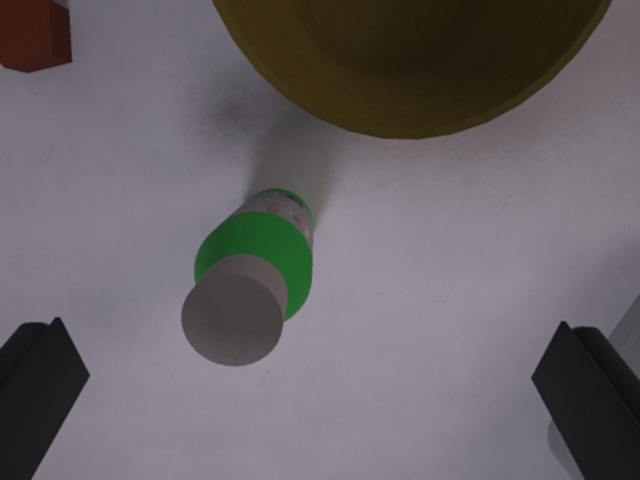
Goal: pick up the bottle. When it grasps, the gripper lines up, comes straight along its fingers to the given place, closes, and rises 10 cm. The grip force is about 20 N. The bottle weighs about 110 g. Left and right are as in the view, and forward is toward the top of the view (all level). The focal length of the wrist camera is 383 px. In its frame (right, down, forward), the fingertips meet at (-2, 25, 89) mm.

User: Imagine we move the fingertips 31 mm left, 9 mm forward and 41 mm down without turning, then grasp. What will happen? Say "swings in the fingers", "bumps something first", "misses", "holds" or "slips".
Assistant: holds

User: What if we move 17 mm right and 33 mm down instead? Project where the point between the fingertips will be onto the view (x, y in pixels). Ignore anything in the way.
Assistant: (368, 293)
